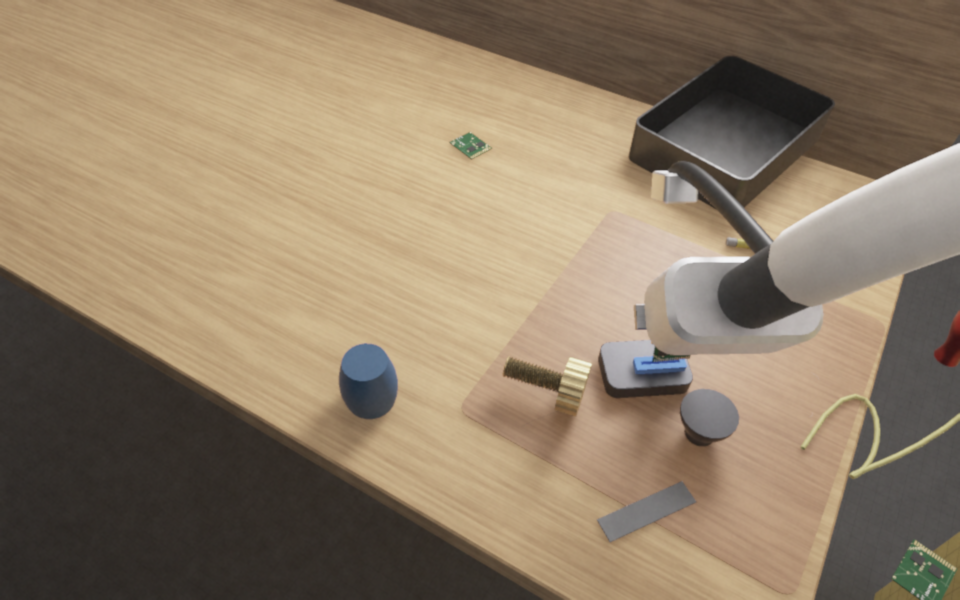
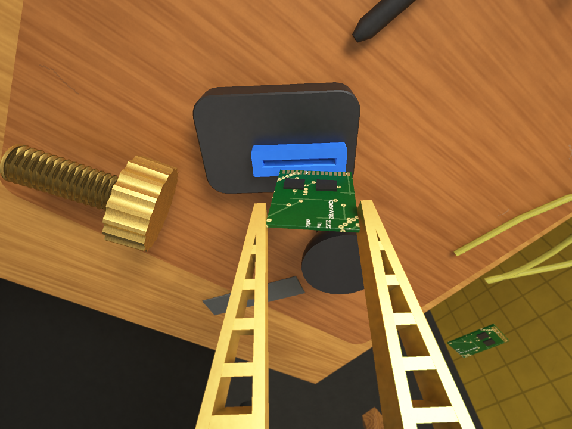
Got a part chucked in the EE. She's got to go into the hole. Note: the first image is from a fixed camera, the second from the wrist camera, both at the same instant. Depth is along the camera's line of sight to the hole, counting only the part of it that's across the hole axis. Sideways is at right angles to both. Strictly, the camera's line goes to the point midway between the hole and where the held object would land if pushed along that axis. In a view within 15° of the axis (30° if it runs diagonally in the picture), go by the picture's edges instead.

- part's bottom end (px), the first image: (670, 359)
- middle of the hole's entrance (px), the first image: (660, 362)
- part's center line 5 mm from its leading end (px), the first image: (671, 356)
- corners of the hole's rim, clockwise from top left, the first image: (641, 361), (678, 359), (679, 362), (641, 364)
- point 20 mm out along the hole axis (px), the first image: (665, 348)
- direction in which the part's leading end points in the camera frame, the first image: [0.08, 0.63, 0.77]
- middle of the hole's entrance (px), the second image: (299, 163)
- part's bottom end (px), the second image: (315, 172)
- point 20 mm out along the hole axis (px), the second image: (300, 183)
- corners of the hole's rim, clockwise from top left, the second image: (263, 161), (335, 159), (334, 164), (263, 166)
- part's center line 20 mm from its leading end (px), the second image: (313, 194)
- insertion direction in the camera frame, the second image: [0.01, -0.59, 0.81]
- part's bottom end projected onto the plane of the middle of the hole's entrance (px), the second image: (314, 166)
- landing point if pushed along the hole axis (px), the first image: (669, 363)
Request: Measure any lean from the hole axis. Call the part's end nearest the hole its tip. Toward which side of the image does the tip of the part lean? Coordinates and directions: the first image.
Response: Right
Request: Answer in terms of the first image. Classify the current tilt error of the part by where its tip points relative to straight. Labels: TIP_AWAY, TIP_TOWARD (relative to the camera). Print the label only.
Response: TIP_AWAY
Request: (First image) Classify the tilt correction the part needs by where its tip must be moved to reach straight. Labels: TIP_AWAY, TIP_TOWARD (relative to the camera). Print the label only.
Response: TIP_TOWARD
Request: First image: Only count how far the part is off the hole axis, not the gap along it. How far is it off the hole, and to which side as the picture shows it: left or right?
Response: 8 mm to the right
